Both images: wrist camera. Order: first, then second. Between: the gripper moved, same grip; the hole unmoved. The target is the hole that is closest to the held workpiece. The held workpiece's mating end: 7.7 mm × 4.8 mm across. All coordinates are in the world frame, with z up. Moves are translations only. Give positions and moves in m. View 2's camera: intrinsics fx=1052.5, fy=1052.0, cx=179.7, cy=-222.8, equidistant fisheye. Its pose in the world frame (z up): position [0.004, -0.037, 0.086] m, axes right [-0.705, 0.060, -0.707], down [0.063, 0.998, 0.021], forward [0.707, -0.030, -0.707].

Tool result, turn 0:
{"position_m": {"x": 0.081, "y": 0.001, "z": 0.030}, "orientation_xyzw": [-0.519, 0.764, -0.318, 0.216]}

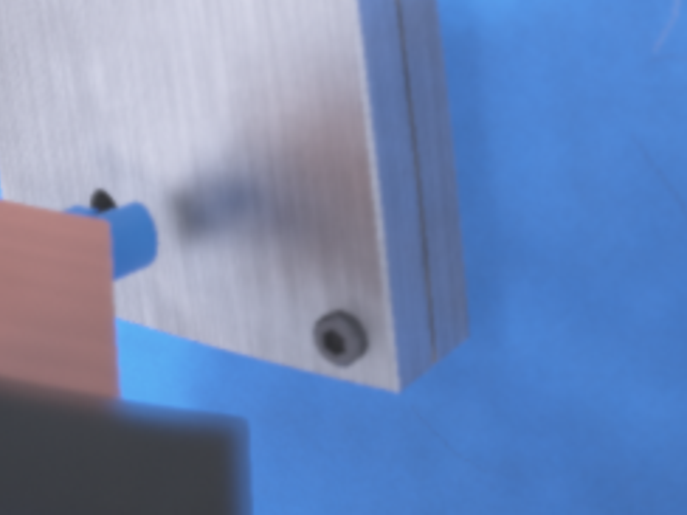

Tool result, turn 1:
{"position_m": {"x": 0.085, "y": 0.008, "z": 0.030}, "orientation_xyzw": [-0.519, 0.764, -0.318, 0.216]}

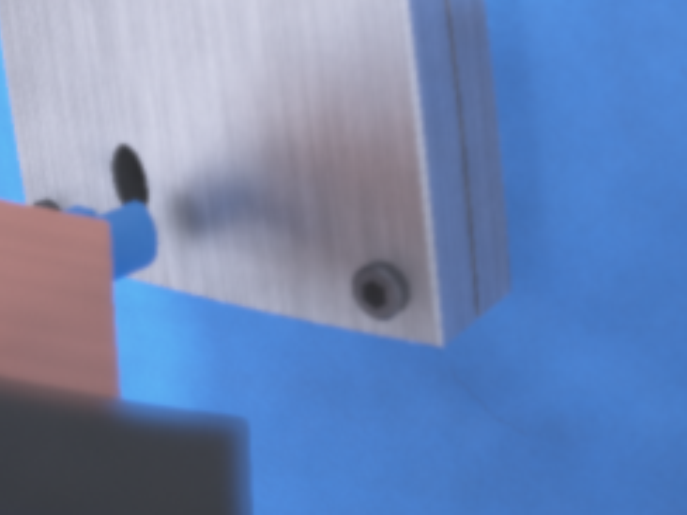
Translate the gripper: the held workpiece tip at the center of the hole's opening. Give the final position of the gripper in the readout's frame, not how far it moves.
{"x": 0.090, "y": 0.004, "z": 0.027}
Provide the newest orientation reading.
[-0.519, 0.764, -0.318, 0.216]
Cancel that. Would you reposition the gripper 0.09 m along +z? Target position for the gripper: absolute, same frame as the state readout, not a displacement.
{"x": 0.085, "y": 0.008, "z": 0.120}
